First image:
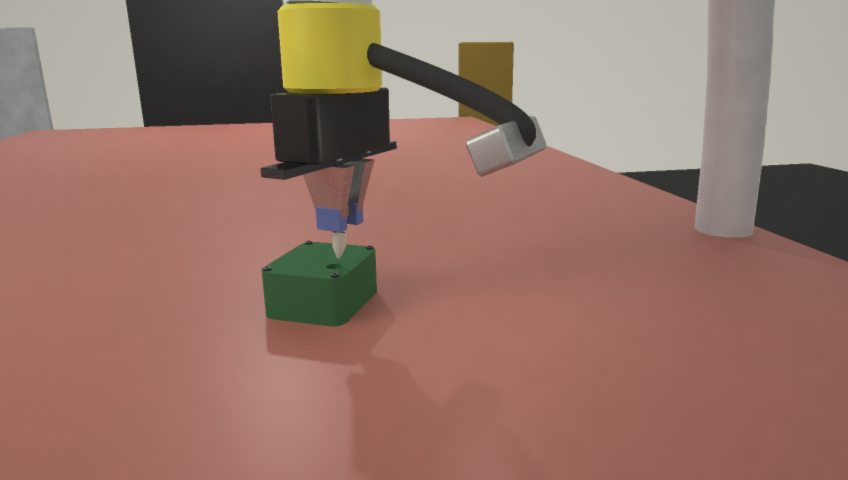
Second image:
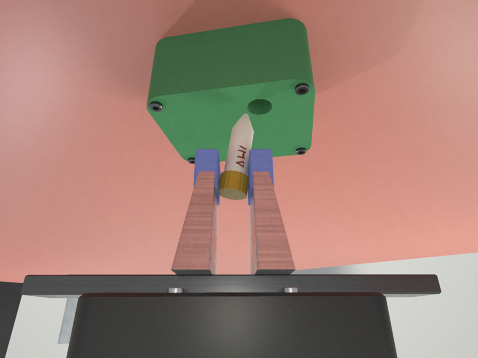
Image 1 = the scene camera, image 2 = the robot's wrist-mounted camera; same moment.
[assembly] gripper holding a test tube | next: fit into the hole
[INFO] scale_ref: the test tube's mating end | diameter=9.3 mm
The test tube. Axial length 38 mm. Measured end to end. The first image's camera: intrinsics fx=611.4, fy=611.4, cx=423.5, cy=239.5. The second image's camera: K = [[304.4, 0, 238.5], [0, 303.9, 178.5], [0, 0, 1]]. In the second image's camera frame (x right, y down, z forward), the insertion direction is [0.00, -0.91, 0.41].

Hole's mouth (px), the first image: (333, 266)
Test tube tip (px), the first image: (338, 258)
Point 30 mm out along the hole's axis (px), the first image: (331, 225)
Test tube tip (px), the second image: (245, 115)
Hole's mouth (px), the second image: (259, 107)
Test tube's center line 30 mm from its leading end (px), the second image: (234, 176)
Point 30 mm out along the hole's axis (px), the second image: (262, 168)
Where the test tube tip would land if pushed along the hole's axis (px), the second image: (245, 107)
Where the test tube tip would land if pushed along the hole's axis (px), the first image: (339, 263)
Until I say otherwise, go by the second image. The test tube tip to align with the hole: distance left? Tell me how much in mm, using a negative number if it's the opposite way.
-6.2
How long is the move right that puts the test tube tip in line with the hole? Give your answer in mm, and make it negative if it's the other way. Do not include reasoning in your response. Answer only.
6.2
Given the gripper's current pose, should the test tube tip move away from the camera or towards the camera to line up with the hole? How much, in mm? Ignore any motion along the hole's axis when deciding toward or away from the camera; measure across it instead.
Away, 0.4 mm
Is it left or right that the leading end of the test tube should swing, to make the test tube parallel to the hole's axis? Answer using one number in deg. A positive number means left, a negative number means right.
9
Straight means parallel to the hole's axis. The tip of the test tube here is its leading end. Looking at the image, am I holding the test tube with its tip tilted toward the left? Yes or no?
No
